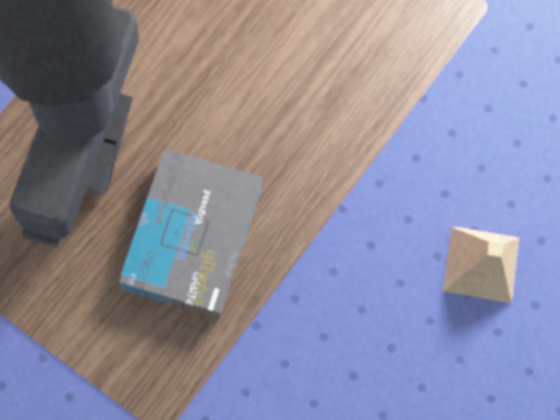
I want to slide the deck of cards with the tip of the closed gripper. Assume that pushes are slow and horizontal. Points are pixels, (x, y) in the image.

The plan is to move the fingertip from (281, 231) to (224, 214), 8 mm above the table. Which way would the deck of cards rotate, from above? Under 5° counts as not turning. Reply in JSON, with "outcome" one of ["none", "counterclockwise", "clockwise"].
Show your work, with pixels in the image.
In the image, it goes mostly left.
The center of mass is at (191, 233).
The push's line passes above the center of mass.
Pushing left, above the center of mass, turns it counterclockwise.
Answer: {"outcome": "counterclockwise"}
